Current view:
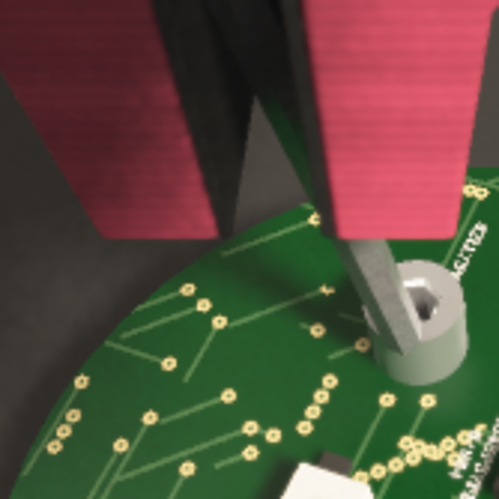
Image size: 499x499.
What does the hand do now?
Tilt the grasped bit's back end 9.6 degrees to the right and 5.8 degrees further from the camera, pivoting on its leading end. Twist it 21.7 degrees clockwise, as seen from its back end. Move the grasped bit 1 mm to the right and 4 mm further from the camera. Then guide it straight in.
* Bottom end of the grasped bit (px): (404, 337)
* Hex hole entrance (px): (413, 301)
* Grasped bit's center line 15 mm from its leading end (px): (344, 210)
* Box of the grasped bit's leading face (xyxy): [387, 319, 422, 356]

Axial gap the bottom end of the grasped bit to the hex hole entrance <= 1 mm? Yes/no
Yes
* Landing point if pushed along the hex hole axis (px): (405, 341)
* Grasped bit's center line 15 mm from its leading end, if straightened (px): (374, 184)
